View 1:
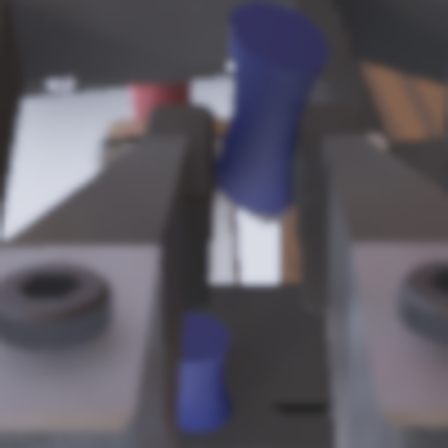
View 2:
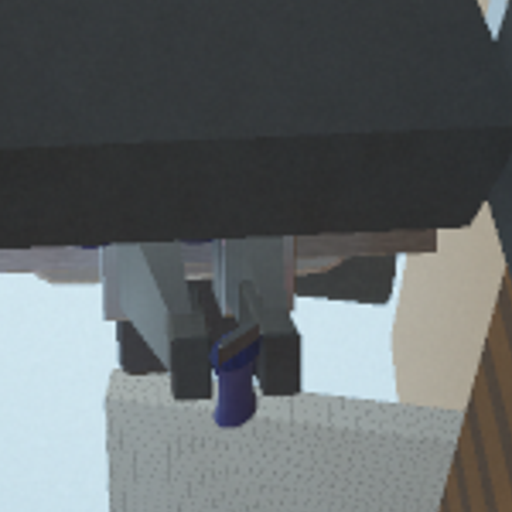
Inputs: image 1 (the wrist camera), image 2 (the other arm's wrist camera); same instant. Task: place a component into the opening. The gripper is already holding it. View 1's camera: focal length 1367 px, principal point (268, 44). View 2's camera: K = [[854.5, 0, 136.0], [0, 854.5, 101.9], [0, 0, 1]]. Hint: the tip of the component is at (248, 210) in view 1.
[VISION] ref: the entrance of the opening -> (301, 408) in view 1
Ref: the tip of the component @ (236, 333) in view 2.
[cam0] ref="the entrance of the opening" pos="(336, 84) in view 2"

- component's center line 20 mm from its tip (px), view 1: (264, 115)
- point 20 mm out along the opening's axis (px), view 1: (306, 358)
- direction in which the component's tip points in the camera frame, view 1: [-0.09, 0.53, 0.85]
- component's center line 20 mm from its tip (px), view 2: (236, 382)
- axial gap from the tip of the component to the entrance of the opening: 51.7 mm
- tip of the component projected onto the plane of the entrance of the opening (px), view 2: (279, 124)
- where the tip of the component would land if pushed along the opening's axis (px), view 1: (250, 372)
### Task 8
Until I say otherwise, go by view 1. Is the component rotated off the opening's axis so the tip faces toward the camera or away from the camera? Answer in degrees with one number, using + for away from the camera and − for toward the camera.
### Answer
0
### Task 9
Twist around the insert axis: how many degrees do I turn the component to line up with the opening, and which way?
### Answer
31°, counterclockwise
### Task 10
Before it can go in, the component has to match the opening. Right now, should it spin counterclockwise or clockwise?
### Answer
counterclockwise
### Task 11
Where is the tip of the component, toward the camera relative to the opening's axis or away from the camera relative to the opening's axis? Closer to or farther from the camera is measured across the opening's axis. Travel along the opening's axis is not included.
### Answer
away
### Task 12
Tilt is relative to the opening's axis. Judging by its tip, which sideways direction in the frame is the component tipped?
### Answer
Left
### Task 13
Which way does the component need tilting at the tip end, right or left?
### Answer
Right
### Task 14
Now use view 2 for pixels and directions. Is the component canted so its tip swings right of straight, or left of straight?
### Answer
Left
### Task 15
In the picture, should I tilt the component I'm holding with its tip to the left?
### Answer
No
